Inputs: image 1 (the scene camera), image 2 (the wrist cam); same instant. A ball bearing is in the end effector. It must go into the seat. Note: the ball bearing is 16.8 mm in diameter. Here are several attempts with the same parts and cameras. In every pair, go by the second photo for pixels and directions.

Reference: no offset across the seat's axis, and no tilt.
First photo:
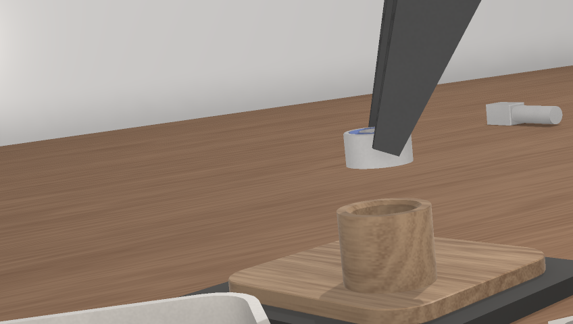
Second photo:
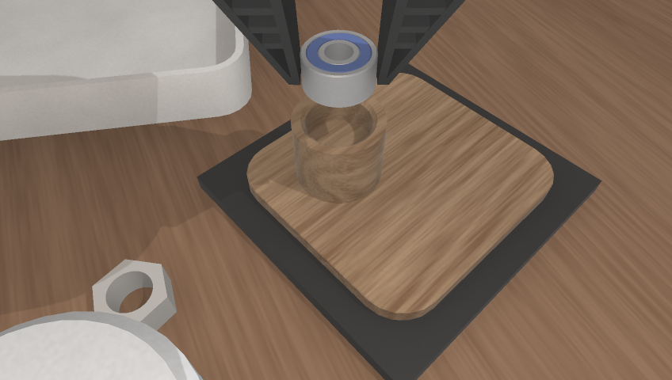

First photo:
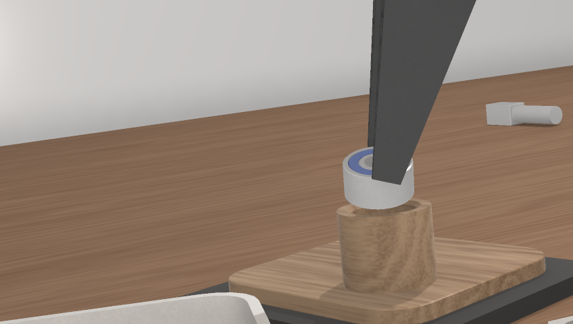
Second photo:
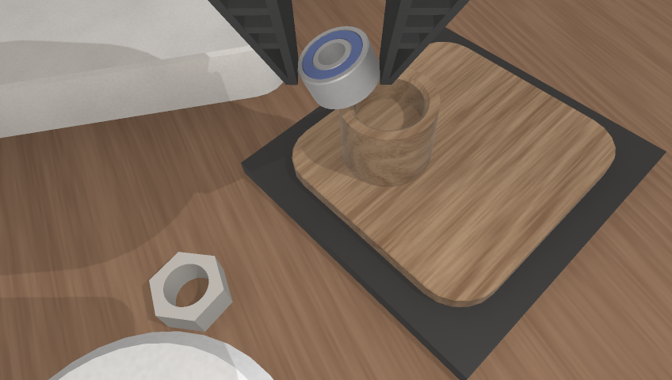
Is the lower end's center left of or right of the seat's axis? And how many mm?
left, 9.9 mm

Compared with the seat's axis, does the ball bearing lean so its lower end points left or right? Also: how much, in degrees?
right, 19 degrees

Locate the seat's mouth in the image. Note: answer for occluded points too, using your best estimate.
(388, 100)

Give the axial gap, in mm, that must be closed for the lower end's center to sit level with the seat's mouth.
5.7 mm

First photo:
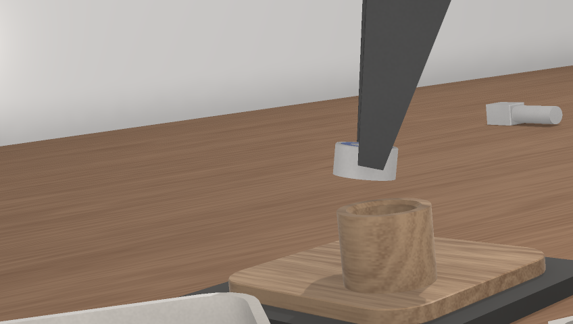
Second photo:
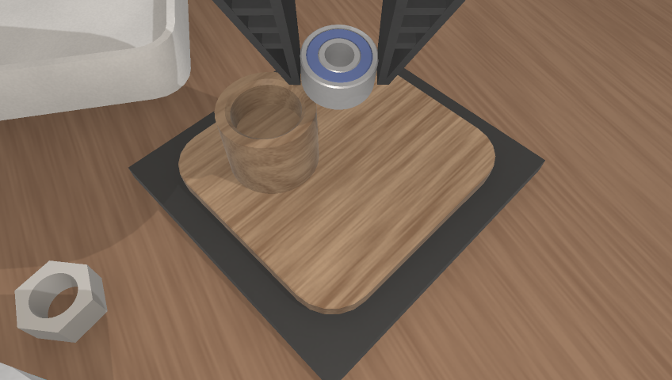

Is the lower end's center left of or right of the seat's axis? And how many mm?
right, 17.3 mm

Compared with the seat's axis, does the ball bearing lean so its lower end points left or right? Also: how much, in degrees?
left, 1 degree

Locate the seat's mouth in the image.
(265, 107)

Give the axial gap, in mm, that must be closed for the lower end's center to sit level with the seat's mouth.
5.6 mm
